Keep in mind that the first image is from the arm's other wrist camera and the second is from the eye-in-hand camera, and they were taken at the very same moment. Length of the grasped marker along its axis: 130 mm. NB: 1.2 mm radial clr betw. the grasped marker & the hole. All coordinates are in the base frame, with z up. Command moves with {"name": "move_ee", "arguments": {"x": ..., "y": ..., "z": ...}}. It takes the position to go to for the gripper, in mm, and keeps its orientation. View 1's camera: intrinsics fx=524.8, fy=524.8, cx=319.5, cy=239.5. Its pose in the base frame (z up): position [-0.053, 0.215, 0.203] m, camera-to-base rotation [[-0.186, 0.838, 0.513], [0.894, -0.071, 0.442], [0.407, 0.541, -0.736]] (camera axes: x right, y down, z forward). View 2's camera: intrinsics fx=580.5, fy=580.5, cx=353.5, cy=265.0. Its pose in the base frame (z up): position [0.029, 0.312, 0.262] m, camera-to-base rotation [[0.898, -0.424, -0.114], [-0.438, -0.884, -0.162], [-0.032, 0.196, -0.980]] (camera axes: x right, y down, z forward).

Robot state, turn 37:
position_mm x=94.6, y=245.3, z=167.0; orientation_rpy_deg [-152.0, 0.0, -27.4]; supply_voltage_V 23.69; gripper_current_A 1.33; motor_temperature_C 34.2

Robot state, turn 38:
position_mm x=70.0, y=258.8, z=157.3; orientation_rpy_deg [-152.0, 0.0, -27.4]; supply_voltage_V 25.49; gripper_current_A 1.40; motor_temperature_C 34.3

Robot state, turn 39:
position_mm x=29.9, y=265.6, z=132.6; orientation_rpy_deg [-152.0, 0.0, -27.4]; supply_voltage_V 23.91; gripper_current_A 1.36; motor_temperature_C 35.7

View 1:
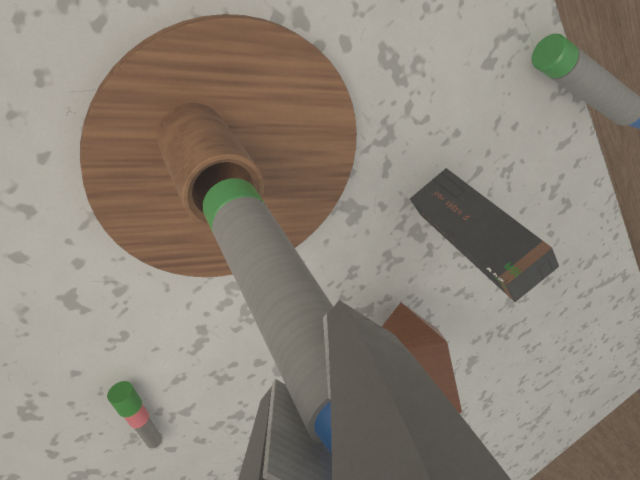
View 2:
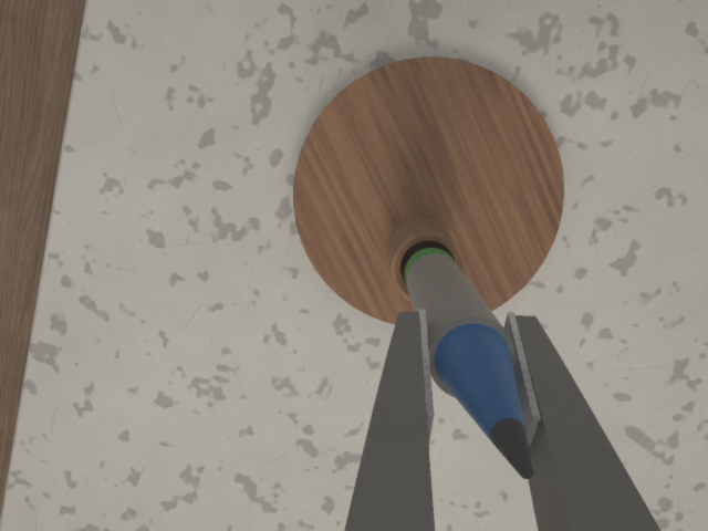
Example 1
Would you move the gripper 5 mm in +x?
{"name": "move_ee", "arguments": {"x": 34.9, "y": 265.6, "z": 132.6}}
